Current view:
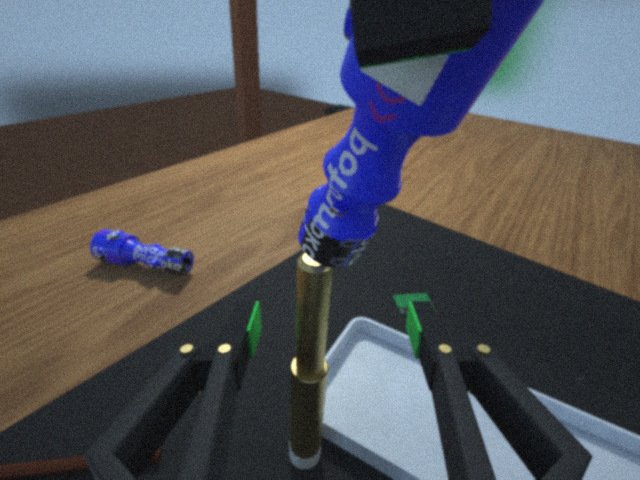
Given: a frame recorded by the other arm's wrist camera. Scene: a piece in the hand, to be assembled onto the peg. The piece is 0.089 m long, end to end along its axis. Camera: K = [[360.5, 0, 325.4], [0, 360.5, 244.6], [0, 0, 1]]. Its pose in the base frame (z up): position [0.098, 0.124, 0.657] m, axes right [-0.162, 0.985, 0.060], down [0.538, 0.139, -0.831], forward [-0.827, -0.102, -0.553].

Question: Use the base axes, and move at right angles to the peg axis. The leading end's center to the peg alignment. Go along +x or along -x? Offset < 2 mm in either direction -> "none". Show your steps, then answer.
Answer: Move right ≈ -4.9 mm, along [-0.13, 0.99, 0.00]
Move farther from the camera ≈ 0.2 mm, along [-0.99, -0.13, 0.00]
x: -4.9 × -0.13 + 0.2 × -0.99 = 0.4 mm
So: none
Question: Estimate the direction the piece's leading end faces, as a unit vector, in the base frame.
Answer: [-0.33, -0.26, -0.91]
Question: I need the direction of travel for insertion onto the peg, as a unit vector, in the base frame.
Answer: [0.00, 0.00, -1.00]
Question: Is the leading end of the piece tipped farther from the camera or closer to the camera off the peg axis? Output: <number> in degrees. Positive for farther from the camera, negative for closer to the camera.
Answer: 22
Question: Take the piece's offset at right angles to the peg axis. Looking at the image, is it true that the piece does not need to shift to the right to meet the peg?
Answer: Yes
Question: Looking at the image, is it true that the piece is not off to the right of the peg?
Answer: No
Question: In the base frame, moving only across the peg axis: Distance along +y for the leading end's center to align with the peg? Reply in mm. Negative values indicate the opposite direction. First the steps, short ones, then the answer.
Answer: Move right ≈ -4.9 mm, along [-0.13, 0.99, 0.00]
Move farther from the camera ≈ 0.2 mm, along [-0.99, -0.13, 0.00]
y: -4.9 × 0.99 + 0.2 × -0.13 = -4.9 mm
So: -4.9
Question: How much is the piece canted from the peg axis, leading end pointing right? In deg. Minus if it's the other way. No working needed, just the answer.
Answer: -12
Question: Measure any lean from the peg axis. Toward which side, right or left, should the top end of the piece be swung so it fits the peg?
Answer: left
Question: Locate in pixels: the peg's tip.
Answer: (315,257)
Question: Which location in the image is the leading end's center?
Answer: (330,239)
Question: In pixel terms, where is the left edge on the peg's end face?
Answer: (303,257)
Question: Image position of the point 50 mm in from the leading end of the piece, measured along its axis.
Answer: (386,124)
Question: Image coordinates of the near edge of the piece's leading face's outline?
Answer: (326,267)
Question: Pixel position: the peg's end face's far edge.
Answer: (316,250)
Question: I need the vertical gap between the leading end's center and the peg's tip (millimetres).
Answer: 8.6 mm
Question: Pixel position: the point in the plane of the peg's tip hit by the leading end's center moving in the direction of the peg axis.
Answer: (328,259)
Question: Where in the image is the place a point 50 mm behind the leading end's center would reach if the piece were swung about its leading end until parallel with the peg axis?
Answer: (342,85)
